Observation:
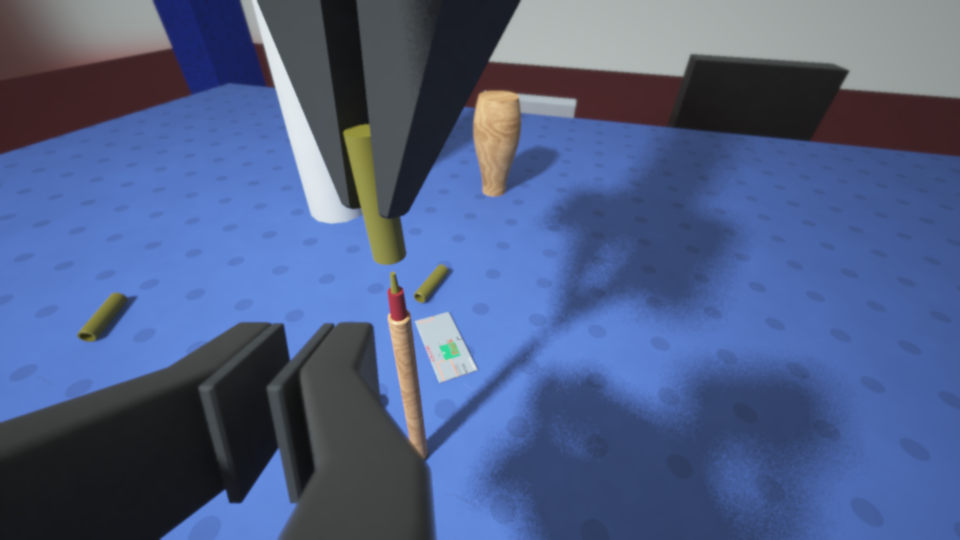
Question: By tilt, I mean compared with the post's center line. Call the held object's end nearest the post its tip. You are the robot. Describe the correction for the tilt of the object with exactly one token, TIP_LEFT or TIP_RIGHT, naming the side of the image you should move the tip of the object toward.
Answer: TIP_LEFT
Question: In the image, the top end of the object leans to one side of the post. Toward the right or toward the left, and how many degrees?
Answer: Toward the left, 2°
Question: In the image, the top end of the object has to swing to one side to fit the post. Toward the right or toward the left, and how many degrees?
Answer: Toward the right, 2°
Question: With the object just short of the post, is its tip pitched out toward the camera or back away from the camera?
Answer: Out toward the camera
